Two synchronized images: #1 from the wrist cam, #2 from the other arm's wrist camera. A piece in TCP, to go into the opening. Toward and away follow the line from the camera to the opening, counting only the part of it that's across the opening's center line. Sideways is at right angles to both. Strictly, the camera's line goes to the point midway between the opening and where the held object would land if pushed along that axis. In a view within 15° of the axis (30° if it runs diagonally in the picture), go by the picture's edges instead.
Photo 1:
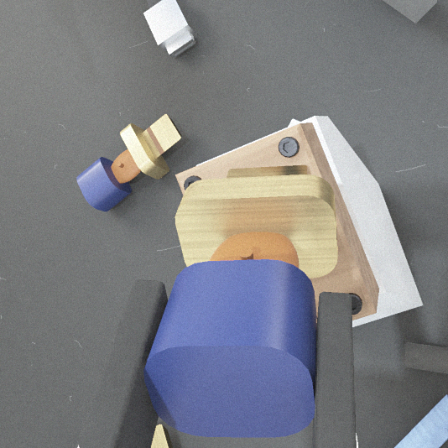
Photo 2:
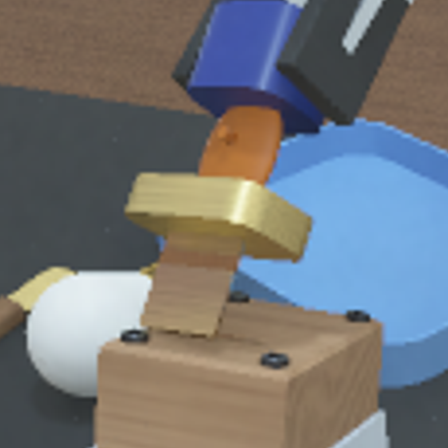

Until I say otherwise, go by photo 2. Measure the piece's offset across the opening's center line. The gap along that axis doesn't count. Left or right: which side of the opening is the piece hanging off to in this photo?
left
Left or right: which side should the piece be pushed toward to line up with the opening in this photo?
right
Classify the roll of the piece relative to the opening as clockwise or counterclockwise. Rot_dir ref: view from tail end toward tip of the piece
Clockwise
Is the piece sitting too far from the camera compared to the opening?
No
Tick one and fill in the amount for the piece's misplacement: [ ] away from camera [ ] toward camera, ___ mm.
Toward camera, 6.6 mm
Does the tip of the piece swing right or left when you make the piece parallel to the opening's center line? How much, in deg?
Right, 14°
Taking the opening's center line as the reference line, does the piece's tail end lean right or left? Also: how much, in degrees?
Right, 14°
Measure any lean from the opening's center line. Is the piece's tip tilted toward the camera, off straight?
Yes.
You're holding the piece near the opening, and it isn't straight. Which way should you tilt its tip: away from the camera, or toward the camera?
away
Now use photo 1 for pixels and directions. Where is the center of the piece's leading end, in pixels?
(268, 172)
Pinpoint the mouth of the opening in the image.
(267, 208)
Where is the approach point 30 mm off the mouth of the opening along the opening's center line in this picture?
(238, 228)
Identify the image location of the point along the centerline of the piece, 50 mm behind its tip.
(247, 292)
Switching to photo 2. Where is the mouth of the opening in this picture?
(223, 336)
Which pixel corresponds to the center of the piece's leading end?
(181, 333)
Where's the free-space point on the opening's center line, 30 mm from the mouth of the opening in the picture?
(230, 205)
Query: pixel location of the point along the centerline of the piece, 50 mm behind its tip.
(249, 126)
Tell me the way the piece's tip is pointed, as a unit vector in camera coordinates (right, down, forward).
[-0.25, 0.94, -0.24]
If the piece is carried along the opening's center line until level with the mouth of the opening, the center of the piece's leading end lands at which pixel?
(181, 342)
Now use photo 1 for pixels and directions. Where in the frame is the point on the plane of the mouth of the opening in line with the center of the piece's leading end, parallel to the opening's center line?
(270, 172)
